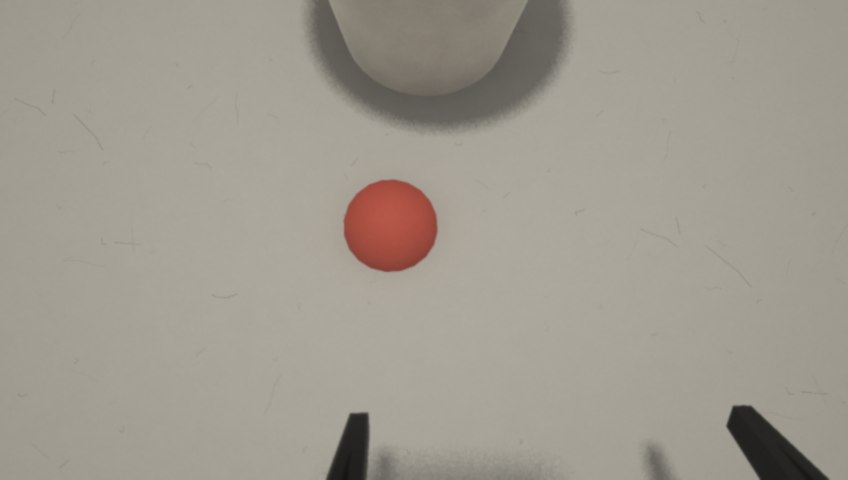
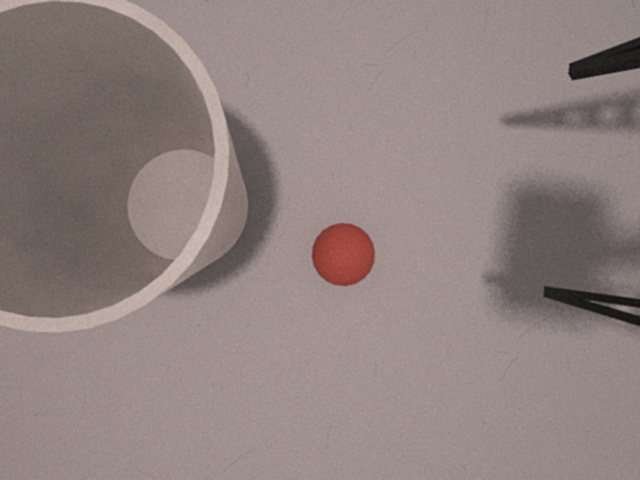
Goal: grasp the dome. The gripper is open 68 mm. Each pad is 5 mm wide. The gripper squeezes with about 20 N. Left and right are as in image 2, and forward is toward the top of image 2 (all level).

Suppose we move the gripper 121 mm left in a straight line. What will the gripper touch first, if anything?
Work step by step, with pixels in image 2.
Path of the gripper's tip: (558, 180) to (180, 182)
Height above the table: 64 mm to 64 mm
After 116 mm, a finger hits the cup at (170, 287).
Answer: The cup
